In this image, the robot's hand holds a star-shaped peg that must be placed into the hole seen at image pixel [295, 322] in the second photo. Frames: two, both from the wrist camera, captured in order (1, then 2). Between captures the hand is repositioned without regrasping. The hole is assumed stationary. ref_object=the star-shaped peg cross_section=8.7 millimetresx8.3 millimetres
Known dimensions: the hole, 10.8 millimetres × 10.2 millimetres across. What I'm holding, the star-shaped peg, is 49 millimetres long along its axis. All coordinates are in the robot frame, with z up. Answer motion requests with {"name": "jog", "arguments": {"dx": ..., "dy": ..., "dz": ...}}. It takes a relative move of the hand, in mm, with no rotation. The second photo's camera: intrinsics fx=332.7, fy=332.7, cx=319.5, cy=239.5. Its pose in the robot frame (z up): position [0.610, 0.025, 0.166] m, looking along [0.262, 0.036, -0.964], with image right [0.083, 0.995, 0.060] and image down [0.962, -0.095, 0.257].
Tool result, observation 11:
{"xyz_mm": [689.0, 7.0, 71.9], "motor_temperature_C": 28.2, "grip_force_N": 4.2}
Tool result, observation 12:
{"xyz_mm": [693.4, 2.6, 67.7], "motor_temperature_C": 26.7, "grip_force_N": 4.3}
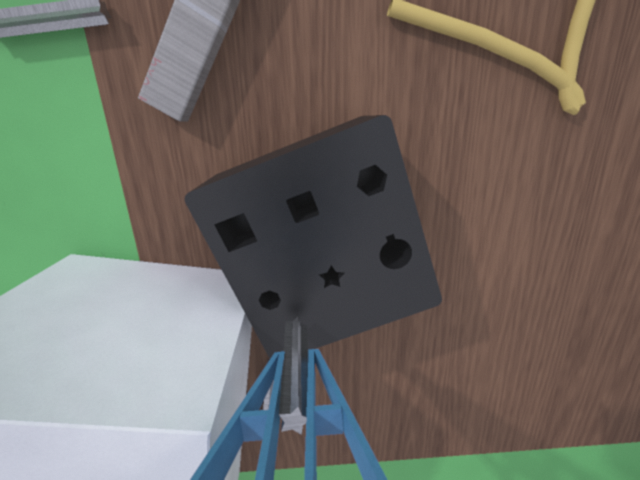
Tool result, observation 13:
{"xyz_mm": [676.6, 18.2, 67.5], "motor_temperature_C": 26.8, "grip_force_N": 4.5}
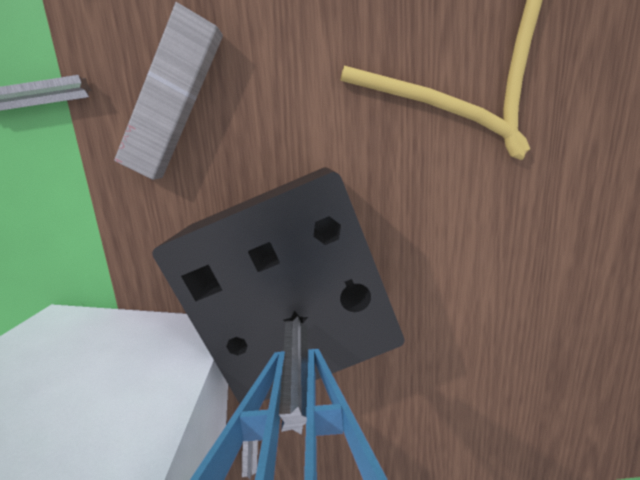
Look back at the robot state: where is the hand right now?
[676.6, 18.2, 67.5]
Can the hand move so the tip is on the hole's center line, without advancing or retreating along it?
{"name": "jog", "arguments": {"dx": 1.2, "dy": 0.0, "dz": 0.0}}
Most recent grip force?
4.5 N
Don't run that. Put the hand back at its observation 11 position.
{"name": "jog", "arguments": {"dx": 12.4, "dy": -11.2, "dz": 4.4}}
